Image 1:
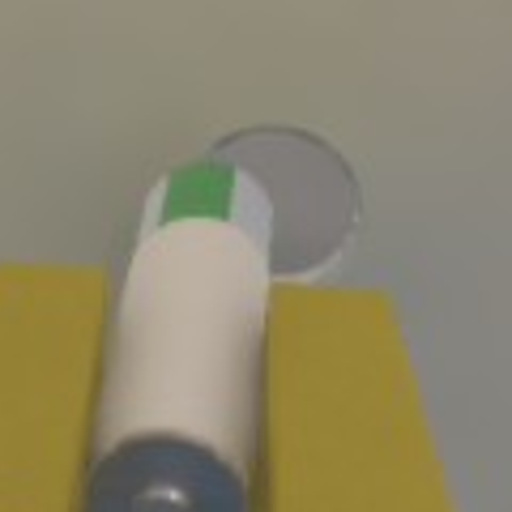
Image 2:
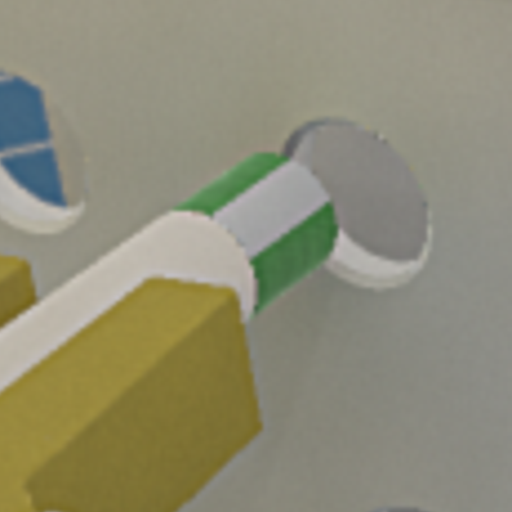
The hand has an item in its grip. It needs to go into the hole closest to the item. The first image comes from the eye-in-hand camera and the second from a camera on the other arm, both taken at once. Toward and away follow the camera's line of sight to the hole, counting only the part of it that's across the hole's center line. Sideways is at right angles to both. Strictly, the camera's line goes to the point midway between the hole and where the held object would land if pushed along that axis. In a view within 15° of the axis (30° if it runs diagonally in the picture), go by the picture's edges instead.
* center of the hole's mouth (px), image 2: (353,204)
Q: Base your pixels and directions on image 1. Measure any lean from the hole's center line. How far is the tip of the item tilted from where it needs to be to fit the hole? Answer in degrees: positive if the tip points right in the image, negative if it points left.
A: -2°
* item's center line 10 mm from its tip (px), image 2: (214,262)
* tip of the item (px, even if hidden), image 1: (208,223)
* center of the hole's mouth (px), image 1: (271,216)
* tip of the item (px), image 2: (285,210)
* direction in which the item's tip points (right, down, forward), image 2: [0.41, -0.47, 0.78]
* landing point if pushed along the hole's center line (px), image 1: (212,210)
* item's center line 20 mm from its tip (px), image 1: (191,332)
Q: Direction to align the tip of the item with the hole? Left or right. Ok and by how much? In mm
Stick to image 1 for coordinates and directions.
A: right, 4.8 mm
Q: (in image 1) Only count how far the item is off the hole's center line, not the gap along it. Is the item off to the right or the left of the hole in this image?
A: The left
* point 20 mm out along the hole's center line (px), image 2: (201,309)
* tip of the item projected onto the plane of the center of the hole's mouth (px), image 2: (306,196)
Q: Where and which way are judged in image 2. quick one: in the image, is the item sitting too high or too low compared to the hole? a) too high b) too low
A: a
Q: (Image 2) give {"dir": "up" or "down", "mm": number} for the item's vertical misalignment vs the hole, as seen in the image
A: {"dir": "up", "mm": 2.7}
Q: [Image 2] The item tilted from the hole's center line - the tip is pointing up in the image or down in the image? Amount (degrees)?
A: up, 1°
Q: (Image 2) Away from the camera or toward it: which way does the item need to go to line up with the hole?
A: toward
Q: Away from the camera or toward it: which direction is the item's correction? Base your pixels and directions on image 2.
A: Toward the camera.
